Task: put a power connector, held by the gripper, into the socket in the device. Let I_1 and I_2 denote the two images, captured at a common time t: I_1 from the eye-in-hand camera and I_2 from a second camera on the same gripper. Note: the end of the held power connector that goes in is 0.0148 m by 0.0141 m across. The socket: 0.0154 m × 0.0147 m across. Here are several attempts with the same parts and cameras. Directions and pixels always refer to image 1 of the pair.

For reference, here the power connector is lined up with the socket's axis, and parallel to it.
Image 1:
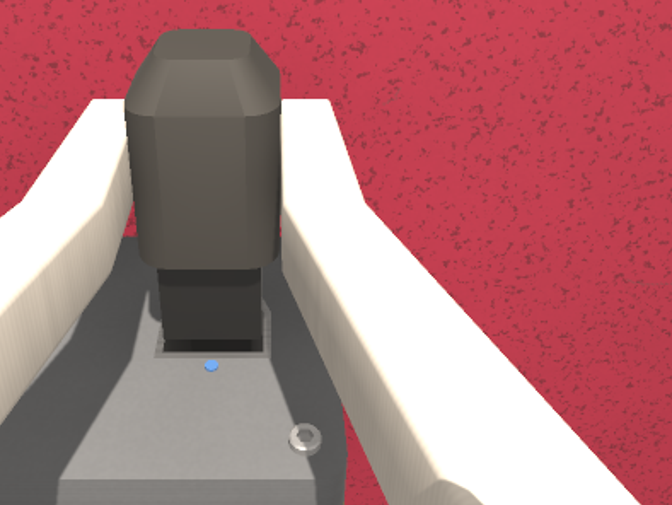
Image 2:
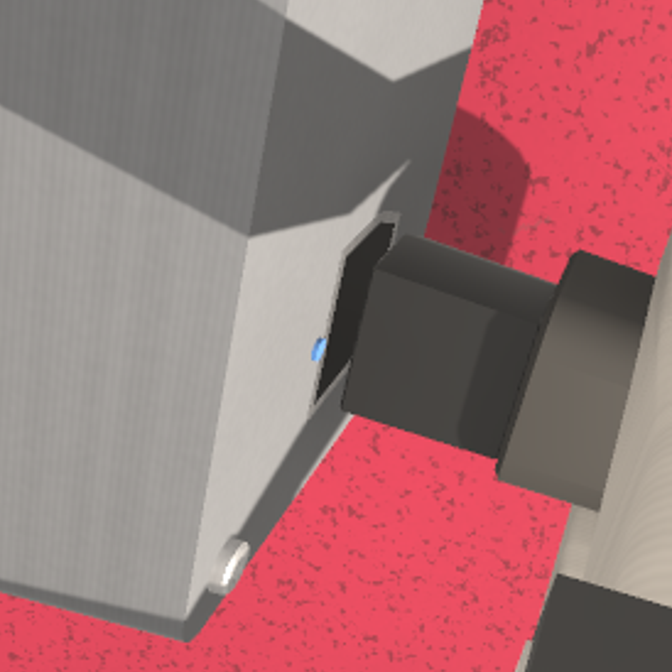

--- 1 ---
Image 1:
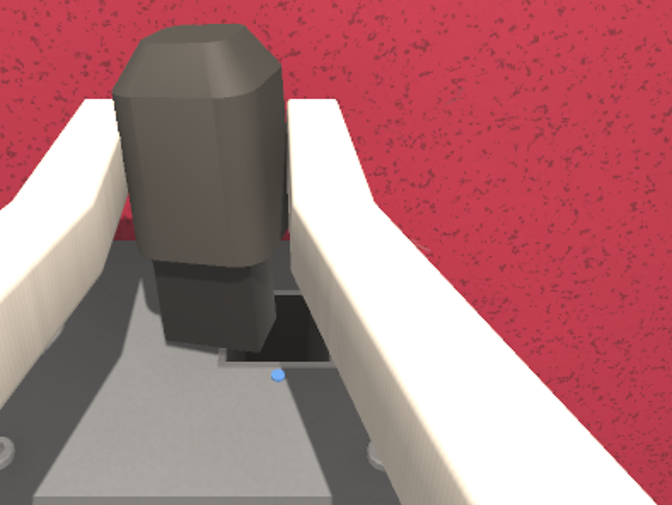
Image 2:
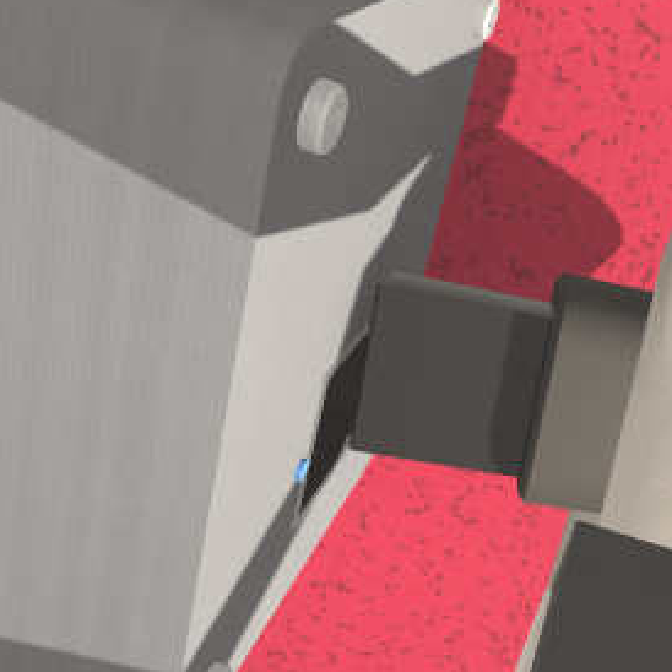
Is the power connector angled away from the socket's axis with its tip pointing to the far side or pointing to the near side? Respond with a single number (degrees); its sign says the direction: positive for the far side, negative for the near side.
-7.8
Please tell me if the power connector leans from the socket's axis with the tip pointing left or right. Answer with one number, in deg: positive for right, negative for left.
4.5
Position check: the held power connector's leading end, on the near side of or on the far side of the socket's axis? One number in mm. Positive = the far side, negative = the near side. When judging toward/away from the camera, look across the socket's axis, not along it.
-0.1
